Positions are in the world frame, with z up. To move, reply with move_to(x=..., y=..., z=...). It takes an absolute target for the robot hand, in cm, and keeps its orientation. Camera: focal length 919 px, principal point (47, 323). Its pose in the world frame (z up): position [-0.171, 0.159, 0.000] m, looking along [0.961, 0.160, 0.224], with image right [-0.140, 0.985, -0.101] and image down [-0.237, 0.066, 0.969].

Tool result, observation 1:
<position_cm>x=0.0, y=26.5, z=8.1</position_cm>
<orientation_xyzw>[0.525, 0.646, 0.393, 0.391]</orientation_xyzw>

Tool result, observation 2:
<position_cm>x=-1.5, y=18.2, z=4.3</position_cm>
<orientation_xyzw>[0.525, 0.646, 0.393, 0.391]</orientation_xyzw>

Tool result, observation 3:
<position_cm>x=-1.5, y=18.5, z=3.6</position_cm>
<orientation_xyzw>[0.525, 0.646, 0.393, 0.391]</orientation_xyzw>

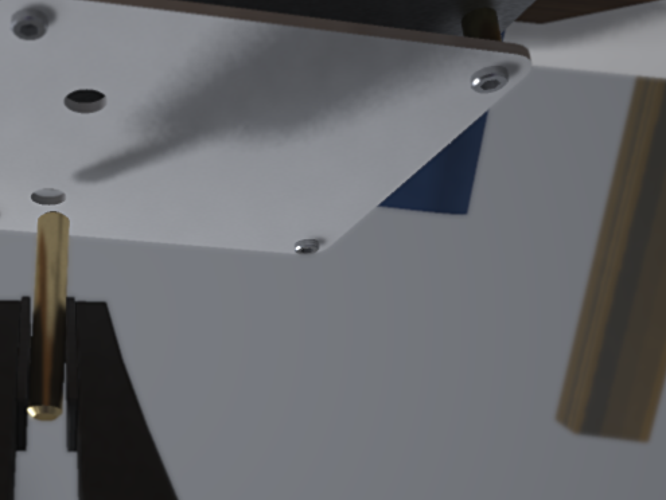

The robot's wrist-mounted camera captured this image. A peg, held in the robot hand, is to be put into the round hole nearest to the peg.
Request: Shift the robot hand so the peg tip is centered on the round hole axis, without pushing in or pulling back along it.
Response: move_to(x=-1.2, y=18.5, z=3.8)
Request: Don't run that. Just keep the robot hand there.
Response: move_to(x=-1.5, y=18.5, z=3.6)
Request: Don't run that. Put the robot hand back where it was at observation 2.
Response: move_to(x=-1.5, y=18.2, z=4.3)
